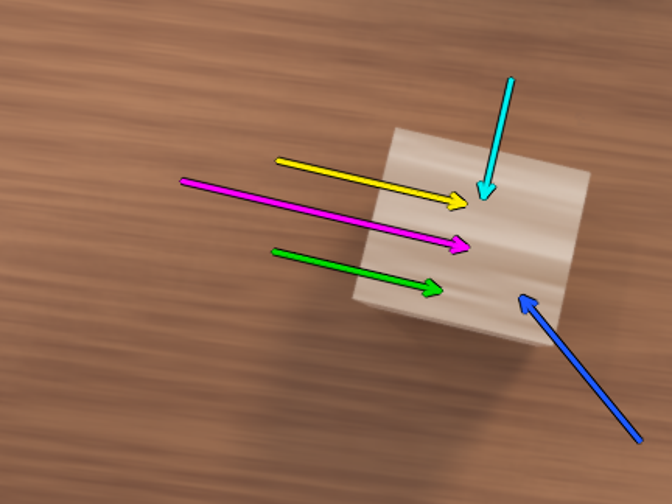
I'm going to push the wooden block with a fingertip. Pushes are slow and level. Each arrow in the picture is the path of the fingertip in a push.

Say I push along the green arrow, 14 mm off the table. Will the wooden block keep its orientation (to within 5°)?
No
